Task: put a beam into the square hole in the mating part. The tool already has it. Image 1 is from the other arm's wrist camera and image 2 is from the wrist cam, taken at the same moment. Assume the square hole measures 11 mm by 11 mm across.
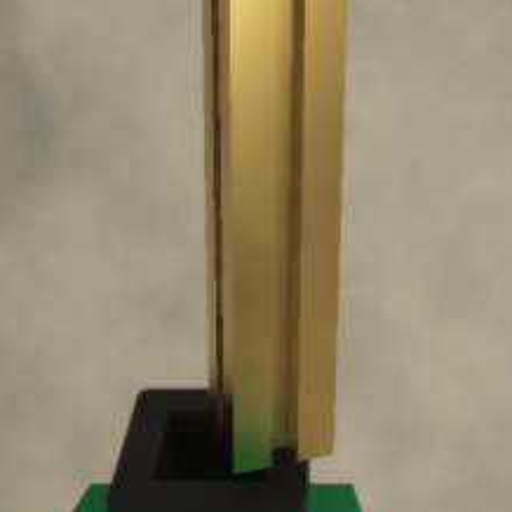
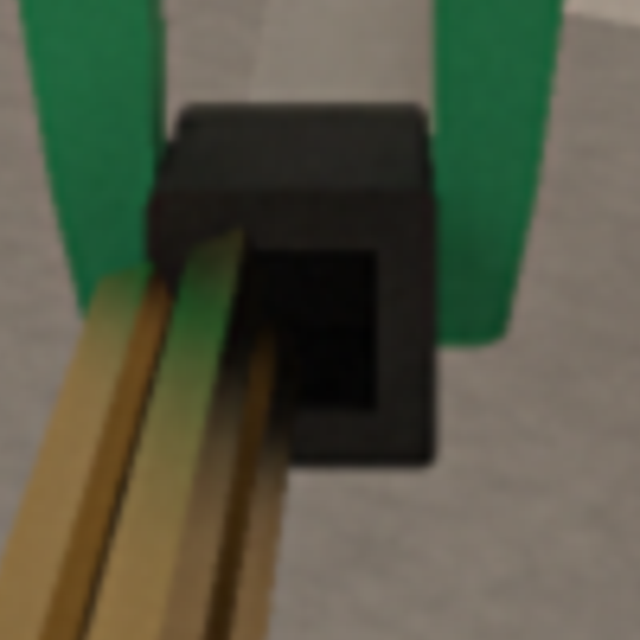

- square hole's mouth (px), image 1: (214, 444)
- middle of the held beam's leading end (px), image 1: (269, 435)
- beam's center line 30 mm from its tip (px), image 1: (271, 148)
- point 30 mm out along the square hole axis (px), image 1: (197, 175)
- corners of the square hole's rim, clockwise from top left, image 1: (169, 410), (271, 410), (265, 481), (152, 481)
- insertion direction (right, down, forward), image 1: [0.00, 0.91, 0.42]
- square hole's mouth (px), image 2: (292, 331)
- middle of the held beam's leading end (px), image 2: (201, 321)
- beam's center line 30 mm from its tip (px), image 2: (152, 529)
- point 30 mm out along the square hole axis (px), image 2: (277, 488)
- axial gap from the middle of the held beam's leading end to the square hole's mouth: 2.1 mm
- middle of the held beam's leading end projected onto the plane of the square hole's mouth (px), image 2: (203, 312)
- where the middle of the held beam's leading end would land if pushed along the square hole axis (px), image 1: (270, 452)

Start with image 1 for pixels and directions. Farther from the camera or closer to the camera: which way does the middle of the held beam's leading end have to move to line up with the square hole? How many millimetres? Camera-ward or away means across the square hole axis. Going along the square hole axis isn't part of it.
farther, 2.0 mm

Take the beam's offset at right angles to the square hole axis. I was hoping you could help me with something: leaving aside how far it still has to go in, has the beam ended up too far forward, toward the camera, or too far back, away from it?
forward

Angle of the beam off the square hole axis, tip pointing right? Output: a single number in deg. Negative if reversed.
-2

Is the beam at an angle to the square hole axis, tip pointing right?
no

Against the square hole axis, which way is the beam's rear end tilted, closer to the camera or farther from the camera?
farther

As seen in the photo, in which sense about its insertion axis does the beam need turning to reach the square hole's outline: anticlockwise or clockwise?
clockwise

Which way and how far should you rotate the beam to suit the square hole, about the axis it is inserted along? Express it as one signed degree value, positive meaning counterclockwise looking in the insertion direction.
-20°

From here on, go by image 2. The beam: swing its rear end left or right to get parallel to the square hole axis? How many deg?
right, 1°

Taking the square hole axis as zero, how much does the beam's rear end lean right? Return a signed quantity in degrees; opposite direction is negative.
-1
